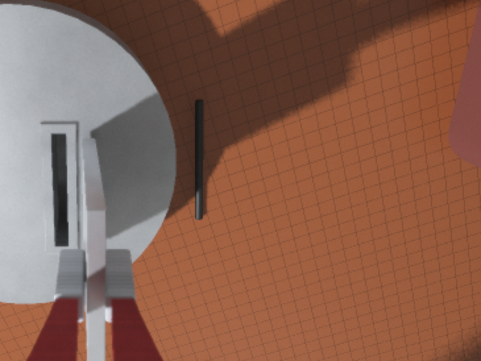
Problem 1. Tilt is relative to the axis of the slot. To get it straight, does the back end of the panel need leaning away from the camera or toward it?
Away from the camera
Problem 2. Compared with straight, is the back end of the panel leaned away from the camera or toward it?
Toward the camera
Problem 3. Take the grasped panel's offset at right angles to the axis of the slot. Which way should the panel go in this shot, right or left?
It should go left.
